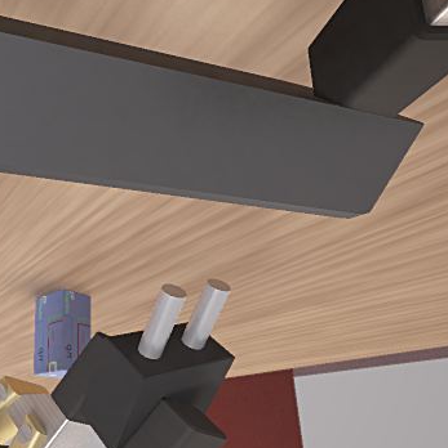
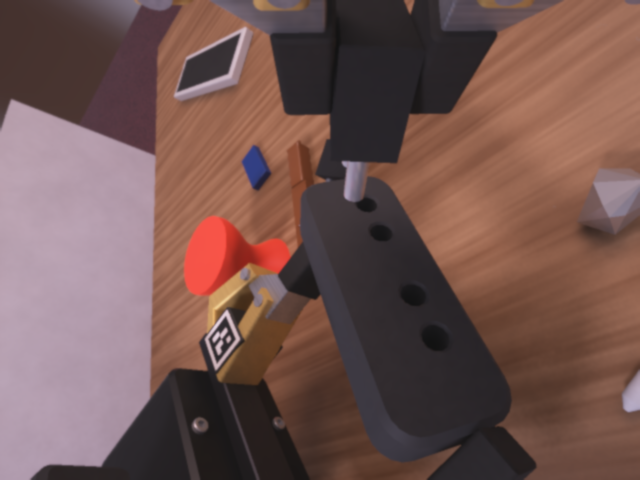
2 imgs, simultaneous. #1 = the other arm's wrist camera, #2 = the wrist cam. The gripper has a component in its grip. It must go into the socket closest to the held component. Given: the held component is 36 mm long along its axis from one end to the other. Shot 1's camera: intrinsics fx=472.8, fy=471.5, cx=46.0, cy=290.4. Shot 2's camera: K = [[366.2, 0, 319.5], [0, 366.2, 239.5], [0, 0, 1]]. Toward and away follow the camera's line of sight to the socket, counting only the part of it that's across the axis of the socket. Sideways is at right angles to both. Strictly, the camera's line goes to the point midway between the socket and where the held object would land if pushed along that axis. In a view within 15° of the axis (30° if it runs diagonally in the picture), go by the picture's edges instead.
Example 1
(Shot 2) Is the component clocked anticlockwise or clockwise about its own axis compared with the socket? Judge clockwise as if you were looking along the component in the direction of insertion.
clockwise
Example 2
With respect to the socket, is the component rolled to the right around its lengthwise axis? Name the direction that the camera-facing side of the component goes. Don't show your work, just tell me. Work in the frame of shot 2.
no
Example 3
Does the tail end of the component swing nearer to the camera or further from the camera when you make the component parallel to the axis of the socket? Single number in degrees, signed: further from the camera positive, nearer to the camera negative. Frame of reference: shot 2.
0.3
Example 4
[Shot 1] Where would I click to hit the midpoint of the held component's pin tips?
(197,287)
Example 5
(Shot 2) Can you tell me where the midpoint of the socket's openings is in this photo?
(374,216)
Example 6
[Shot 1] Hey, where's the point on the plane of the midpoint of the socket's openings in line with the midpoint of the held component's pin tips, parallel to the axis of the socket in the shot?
(241,190)
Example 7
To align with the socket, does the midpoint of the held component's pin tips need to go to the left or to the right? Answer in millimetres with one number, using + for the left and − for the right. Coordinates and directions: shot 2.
-7.8
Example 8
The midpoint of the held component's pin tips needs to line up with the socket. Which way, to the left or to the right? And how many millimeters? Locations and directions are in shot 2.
right, 7.8 mm
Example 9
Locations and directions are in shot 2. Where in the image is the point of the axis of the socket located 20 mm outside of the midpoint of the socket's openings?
(387,162)
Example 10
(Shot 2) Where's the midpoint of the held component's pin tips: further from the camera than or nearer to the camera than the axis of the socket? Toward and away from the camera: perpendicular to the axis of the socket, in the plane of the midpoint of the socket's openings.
nearer
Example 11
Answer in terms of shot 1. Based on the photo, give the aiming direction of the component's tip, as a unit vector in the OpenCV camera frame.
[0.20, -0.84, -0.51]
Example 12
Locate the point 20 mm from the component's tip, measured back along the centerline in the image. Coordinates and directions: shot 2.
(363,102)
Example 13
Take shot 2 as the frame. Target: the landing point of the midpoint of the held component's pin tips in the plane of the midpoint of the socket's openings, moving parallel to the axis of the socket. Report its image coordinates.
(344,230)
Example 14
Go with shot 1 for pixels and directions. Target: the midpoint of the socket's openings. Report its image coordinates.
(225,170)
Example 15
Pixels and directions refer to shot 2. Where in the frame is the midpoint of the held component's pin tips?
(352,178)
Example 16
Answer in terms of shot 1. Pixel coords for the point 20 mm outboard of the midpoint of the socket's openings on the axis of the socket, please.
(186,262)
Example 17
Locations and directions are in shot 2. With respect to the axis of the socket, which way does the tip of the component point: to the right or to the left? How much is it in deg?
right, 0.8°
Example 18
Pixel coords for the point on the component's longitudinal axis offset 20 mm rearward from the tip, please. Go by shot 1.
(162,367)
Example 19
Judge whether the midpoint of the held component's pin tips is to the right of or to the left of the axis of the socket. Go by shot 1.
right
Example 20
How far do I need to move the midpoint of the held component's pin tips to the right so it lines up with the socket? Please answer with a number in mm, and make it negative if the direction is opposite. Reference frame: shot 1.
-3.7
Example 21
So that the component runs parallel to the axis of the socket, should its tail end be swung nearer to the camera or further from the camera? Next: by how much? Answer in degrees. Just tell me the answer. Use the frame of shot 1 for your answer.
further, 0.6°
